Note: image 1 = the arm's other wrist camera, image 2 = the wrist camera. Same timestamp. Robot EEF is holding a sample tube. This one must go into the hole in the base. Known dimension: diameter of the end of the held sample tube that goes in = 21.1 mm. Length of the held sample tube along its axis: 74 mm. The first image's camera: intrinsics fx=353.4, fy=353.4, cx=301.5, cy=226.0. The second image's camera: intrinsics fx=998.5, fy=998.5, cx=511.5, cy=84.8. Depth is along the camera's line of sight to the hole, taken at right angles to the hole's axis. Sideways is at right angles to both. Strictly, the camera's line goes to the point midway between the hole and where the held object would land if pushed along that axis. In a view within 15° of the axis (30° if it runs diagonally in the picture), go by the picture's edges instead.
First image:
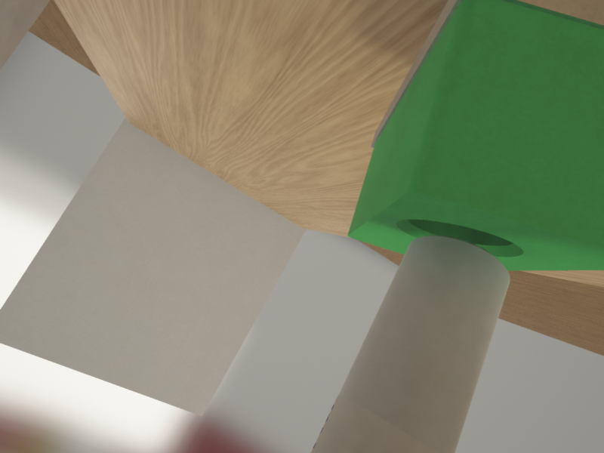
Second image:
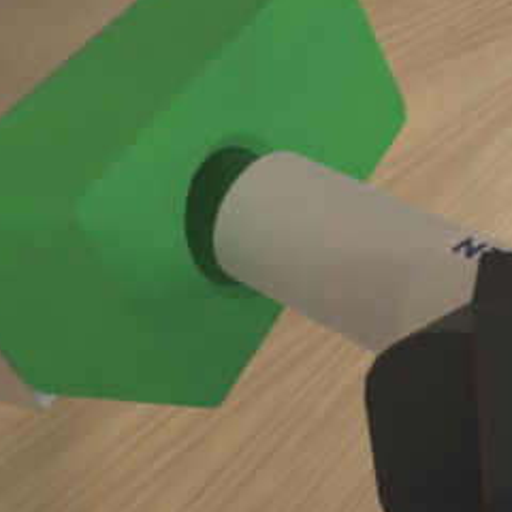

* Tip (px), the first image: [457, 261]
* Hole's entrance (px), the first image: [455, 238]
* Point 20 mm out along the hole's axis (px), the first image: [432, 326]
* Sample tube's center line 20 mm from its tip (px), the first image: [423, 344]
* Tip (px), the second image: [263, 213]
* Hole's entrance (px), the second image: [245, 215]
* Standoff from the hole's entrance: 4.9 mm
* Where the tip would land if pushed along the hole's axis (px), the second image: [238, 214]
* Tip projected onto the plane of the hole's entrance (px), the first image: [462, 240]
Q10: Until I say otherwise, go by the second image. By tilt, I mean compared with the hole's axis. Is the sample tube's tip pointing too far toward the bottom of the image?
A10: No
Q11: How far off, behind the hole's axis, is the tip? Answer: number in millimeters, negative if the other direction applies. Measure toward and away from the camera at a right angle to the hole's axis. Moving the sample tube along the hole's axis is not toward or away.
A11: -1.6
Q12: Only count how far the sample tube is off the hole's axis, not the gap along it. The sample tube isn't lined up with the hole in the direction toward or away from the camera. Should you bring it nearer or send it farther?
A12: Farther
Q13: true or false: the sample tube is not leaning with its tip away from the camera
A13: false
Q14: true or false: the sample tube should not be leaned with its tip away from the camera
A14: true
